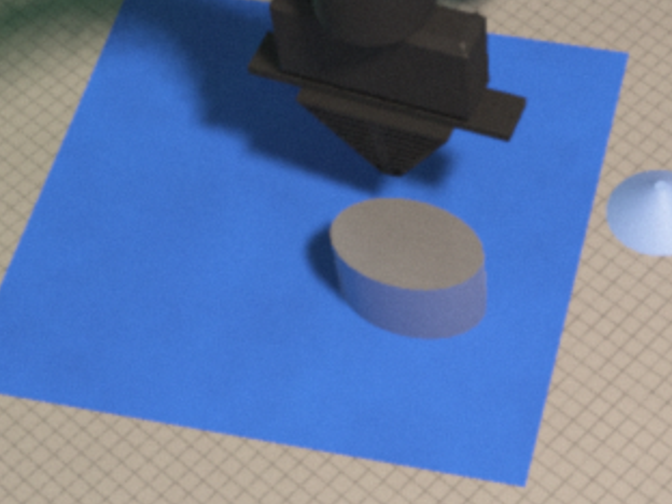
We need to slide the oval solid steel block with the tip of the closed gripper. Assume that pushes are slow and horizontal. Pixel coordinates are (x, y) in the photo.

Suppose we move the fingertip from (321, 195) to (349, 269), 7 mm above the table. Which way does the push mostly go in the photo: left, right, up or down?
down

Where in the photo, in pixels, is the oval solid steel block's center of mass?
(409, 268)

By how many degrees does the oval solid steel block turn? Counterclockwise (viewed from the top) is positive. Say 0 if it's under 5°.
32
